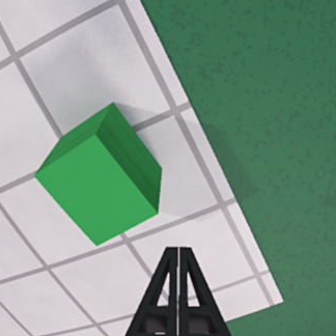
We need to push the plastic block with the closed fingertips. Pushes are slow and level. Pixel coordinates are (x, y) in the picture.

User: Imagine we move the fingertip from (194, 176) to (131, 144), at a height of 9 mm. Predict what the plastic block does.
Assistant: It slides, and turns counterclockwise by about 15° (seen from above).
